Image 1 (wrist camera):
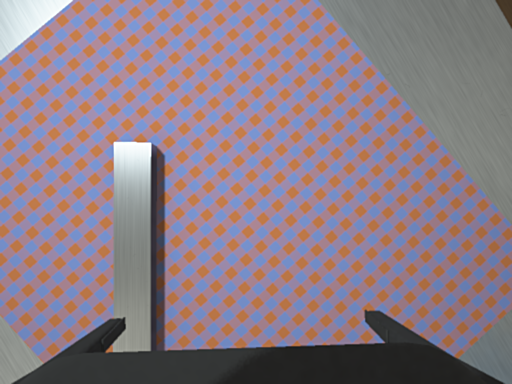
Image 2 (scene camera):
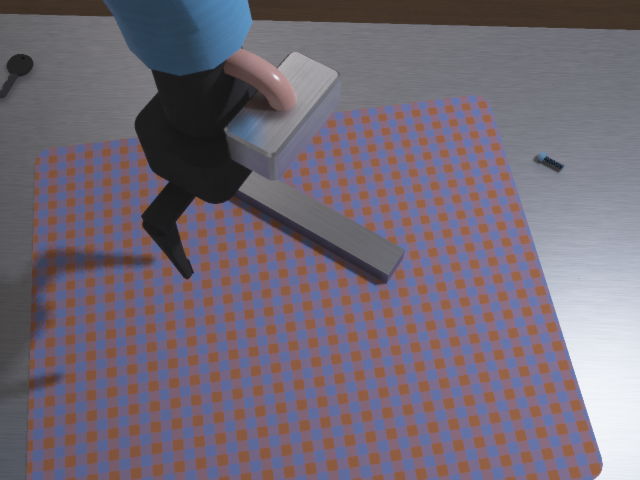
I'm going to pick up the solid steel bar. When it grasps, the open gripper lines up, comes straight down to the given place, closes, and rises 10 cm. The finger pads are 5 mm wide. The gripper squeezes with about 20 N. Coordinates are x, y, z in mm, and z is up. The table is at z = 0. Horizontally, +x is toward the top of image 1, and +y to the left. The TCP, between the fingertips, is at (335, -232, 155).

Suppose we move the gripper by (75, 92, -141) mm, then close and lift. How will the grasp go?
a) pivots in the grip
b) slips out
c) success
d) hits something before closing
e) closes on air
a

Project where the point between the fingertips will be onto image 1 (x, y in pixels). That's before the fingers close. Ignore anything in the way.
(135, 168)

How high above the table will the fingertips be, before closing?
14 mm

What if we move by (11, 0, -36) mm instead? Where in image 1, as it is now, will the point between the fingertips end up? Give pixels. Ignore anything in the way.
(246, 272)

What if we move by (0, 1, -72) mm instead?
(244, 278)

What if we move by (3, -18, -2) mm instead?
(289, 309)

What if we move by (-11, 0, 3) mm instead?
(246, 347)
